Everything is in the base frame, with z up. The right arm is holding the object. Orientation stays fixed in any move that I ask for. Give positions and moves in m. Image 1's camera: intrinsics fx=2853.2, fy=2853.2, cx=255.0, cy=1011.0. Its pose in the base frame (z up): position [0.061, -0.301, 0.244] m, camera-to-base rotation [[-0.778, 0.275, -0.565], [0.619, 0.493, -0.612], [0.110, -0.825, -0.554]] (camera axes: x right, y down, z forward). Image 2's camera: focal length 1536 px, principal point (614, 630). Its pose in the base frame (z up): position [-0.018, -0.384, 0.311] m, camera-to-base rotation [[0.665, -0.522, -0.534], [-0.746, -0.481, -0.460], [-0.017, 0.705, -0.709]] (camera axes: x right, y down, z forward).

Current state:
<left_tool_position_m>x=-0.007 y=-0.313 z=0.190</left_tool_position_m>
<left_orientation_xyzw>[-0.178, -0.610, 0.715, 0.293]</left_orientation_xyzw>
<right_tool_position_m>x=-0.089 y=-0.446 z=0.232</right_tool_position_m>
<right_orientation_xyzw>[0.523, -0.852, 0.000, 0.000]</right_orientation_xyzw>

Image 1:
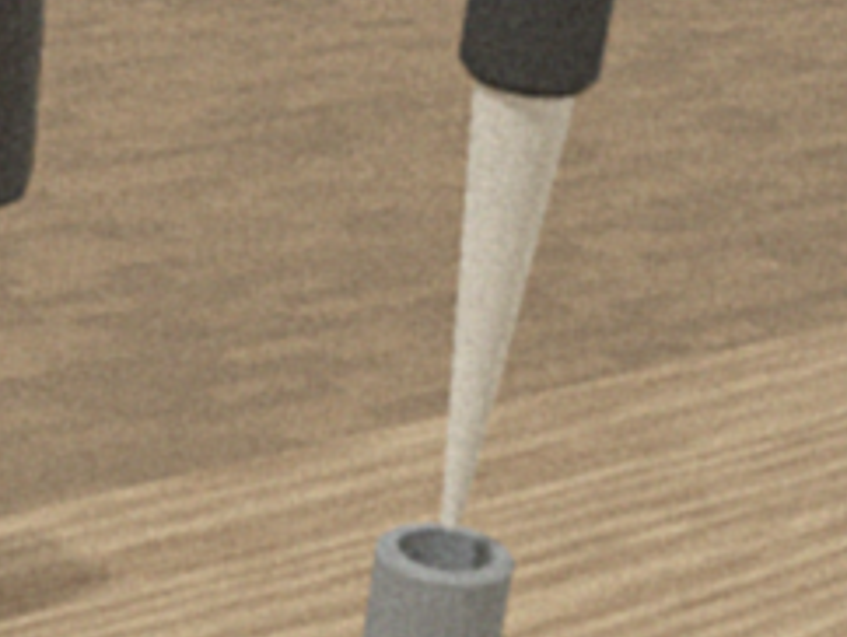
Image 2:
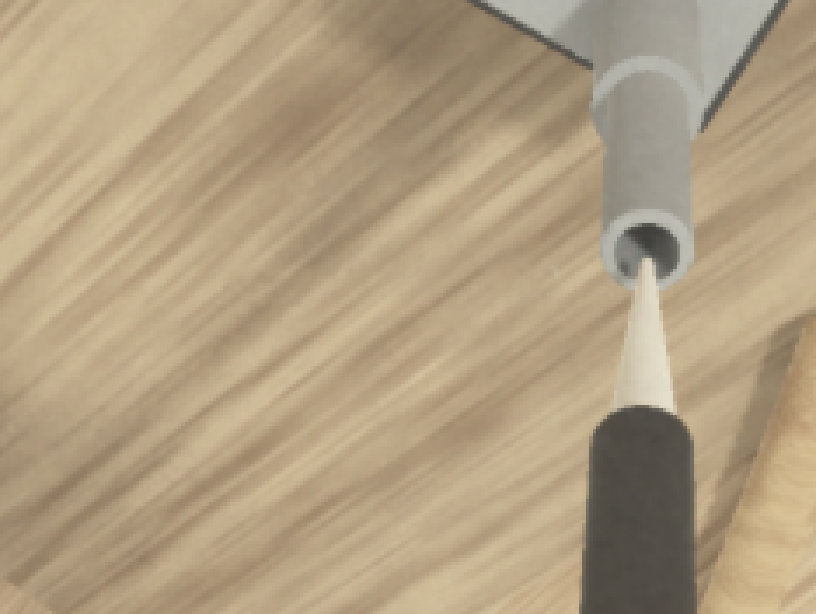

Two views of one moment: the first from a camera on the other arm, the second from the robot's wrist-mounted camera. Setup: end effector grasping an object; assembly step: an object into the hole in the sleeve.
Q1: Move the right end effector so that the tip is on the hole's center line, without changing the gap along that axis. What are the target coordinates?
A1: x=-0.089 y=-0.446 z=0.232
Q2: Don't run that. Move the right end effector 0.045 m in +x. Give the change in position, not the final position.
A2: x=0.045 y=0.000 z=0.000
